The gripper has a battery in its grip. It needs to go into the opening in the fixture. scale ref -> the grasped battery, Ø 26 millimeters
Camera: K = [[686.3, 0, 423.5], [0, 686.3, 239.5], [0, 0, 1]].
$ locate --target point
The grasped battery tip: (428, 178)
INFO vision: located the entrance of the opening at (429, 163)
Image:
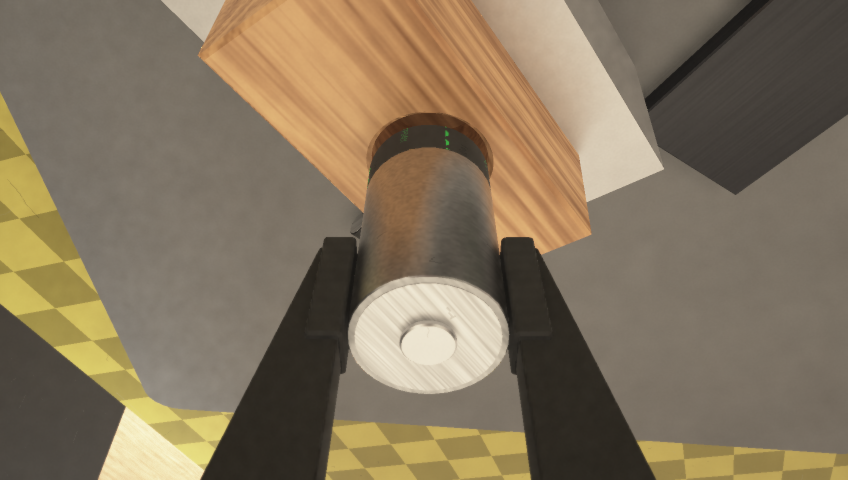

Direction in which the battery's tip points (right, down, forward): [0.01, -0.59, 0.81]
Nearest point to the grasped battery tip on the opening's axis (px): (428, 184)
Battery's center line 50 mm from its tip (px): (428, 340)

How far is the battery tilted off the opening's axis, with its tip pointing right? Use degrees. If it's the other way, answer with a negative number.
-2

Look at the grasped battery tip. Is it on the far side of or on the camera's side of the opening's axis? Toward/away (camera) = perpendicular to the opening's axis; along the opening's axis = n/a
Camera's side

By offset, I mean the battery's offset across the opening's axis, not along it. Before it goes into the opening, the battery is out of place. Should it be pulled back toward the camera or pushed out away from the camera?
Pushed out
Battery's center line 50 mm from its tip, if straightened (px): (415, 377)

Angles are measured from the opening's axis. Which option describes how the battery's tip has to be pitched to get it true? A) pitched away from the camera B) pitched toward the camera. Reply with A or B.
B
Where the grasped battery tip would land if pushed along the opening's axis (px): (430, 157)
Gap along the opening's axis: 6.9 mm
